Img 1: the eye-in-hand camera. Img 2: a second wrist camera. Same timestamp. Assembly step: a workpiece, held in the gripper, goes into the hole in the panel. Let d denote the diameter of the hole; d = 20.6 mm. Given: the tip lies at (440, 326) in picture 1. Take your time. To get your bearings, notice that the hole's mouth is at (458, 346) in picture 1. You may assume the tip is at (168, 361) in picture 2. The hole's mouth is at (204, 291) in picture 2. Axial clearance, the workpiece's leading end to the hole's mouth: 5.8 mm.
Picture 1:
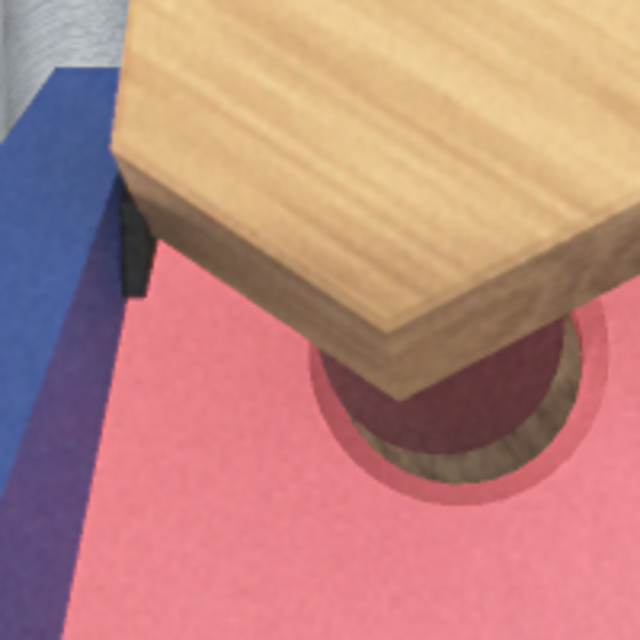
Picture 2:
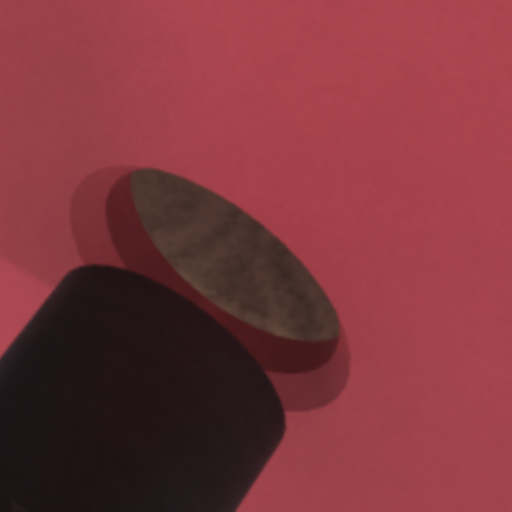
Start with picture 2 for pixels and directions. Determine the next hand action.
Shift the workpiece 1.0 mm left and 1.2 mm to the near side. Then guide it straight in.
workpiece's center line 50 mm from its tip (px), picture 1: (420, 125)
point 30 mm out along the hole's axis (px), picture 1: (466, 248)
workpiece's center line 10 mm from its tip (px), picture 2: (93, 466)
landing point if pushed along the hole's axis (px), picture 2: (210, 306)
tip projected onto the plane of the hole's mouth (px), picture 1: (439, 343)
